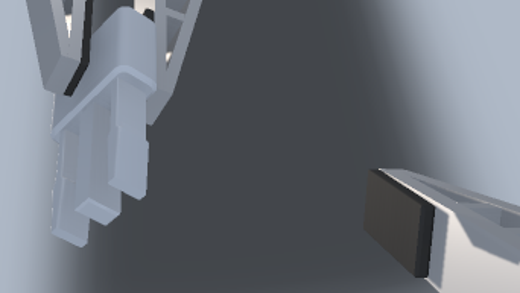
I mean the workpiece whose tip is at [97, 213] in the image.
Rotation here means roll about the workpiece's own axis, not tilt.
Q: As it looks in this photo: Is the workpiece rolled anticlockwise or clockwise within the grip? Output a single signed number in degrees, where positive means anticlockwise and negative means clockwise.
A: -14

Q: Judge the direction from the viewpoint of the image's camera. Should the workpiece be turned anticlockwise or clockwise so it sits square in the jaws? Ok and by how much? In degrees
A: 14° anticlockwise

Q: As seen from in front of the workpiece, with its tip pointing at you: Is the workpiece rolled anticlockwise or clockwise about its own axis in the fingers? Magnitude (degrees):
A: 14° clockwise
